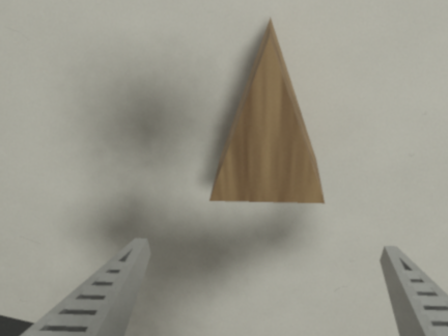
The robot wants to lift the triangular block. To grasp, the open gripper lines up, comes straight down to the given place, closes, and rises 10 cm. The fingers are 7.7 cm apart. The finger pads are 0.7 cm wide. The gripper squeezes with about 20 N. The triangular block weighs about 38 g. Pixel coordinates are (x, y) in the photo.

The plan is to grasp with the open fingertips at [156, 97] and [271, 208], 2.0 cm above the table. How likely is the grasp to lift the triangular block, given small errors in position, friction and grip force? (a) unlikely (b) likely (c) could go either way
c
